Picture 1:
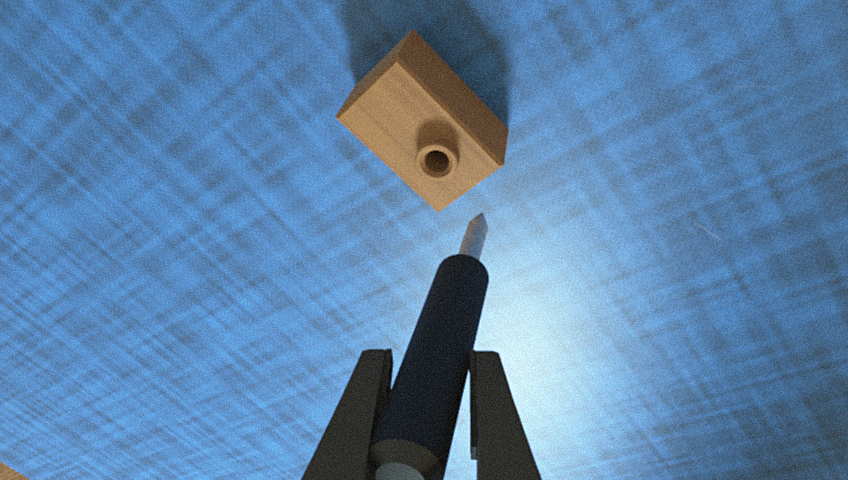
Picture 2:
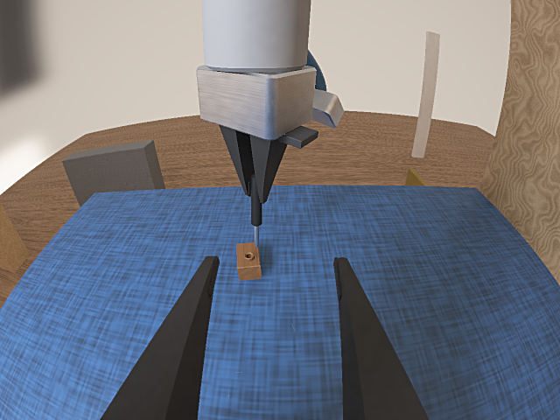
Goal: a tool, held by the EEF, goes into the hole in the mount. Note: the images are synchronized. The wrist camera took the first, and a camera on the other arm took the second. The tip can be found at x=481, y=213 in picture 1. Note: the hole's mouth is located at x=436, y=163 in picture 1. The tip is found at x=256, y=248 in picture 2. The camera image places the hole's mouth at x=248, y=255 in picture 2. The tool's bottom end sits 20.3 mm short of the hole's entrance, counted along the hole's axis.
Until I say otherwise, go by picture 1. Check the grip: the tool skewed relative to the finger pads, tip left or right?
right
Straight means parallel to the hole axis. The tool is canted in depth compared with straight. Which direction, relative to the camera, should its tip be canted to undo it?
Toward the camera
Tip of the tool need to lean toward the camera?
Yes
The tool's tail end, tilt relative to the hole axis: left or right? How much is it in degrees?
4 deg left
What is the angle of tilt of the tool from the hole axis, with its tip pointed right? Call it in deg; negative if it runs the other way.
4
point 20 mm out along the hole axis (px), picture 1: x=423, y=203
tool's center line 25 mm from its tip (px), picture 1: x=466, y=265
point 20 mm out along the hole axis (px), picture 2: x=247, y=242
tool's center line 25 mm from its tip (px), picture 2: x=256, y=227
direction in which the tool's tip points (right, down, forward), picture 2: [-0.03, 0.90, 0.44]
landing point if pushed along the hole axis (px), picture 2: x=258, y=261
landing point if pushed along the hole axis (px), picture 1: x=489, y=171
